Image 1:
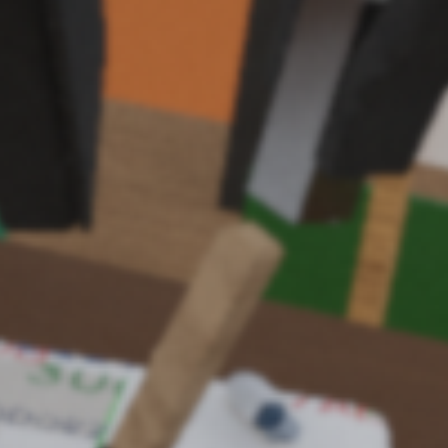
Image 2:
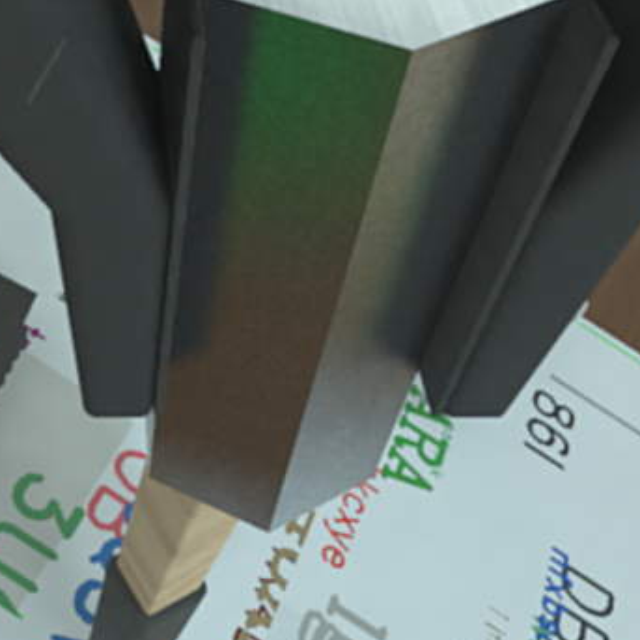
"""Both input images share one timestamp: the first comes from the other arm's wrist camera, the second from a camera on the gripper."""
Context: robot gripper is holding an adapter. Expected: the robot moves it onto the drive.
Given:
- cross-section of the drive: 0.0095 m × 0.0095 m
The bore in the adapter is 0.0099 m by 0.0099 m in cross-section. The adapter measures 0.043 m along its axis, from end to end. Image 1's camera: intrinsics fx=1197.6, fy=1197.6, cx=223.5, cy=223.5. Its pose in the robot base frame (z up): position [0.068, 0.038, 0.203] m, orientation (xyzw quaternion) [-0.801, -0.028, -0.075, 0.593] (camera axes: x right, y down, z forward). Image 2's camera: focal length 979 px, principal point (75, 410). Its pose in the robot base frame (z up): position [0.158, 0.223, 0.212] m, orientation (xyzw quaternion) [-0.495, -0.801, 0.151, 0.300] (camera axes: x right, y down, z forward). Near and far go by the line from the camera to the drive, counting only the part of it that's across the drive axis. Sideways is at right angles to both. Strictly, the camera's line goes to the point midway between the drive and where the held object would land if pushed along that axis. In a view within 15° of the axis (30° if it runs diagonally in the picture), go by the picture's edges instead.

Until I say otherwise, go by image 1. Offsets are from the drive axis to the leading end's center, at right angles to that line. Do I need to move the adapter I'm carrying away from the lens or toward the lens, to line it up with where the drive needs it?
I need to move it toward the lens.
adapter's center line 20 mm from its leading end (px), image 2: (292, 258)
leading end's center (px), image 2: (253, 427)

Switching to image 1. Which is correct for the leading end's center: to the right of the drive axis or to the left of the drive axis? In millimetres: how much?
right, 3.7 mm

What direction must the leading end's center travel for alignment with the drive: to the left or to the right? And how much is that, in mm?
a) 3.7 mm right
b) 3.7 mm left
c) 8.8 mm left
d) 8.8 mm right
b
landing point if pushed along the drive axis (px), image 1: (277, 238)
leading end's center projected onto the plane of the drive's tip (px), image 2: (230, 471)
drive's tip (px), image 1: (255, 235)
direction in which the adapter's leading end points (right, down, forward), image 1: [-0.22, 0.79, 0.58]

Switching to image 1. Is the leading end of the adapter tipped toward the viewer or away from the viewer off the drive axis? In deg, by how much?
away, 10°
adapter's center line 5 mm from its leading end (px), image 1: (310, 168)
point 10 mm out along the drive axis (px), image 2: (242, 379)
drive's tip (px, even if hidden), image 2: (222, 424)

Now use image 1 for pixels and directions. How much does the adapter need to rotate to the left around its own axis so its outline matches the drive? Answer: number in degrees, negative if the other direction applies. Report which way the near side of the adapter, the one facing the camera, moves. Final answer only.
-29
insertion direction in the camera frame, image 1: [-0.42, 0.79, 0.45]

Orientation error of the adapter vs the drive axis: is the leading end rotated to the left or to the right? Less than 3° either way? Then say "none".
right

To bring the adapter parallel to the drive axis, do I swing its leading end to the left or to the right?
left
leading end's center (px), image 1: (303, 191)

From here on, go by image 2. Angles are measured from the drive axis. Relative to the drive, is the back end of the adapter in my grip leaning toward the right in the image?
No

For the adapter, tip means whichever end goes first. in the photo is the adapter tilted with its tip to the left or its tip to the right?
right

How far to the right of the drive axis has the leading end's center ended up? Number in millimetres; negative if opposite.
+2.7

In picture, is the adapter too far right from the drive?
Yes

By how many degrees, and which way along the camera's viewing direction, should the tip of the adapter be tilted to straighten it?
11° away from the camera

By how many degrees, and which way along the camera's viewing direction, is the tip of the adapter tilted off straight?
11° toward the camera
